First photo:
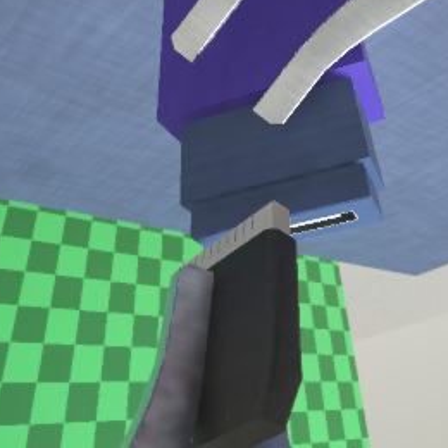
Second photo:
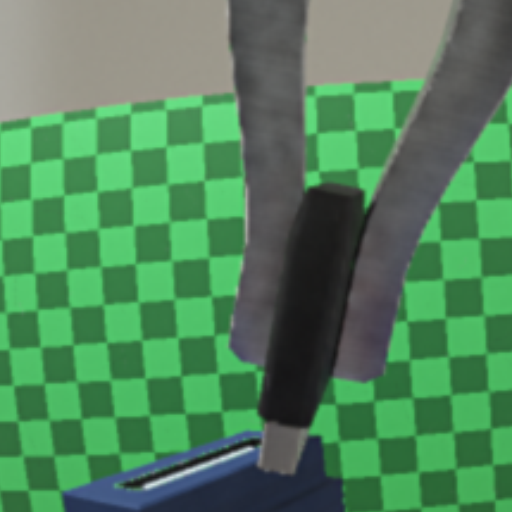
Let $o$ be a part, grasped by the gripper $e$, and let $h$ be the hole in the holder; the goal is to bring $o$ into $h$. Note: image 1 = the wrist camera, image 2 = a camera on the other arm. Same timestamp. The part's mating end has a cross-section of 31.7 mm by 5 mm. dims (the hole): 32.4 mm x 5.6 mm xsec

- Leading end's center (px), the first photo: (232, 239)
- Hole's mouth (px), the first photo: (289, 230)
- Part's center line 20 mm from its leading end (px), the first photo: (225, 331)
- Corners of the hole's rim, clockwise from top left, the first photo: (221, 241), (352, 211), (357, 219), (230, 248)
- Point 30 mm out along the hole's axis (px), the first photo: (306, 382)
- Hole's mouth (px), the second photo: (202, 461)
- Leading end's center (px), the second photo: (292, 431)
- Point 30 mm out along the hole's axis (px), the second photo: (184, 265)
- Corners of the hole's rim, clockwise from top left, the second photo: (114, 486), (252, 437), (277, 439), (140, 490)
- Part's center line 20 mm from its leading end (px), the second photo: (315, 309)
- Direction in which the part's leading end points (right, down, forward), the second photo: [-0.22, 0.96, 0.17]
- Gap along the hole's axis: 3.0 mm
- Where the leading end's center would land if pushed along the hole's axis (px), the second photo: (294, 450)
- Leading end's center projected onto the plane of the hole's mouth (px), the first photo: (232, 226)
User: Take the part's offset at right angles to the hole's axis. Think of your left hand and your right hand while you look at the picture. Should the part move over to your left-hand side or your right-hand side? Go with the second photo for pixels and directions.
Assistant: It should move over to the left-hand side.
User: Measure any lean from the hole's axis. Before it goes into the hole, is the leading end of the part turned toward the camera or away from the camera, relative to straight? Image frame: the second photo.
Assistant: away
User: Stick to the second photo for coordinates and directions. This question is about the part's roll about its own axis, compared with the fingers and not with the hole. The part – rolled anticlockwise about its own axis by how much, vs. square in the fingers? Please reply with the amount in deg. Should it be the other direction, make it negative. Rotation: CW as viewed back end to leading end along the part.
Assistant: -8.8
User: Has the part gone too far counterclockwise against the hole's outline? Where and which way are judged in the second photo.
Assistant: Yes
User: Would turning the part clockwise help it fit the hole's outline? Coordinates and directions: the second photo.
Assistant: Yes.
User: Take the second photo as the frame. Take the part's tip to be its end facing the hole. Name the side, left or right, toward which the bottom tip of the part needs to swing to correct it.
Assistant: right
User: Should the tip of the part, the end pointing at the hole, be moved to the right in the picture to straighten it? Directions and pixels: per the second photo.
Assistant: Yes
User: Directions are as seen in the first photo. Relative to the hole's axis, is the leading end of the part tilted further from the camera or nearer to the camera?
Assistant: Further
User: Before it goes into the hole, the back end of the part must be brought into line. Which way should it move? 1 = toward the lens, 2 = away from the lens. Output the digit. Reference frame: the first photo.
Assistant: 2
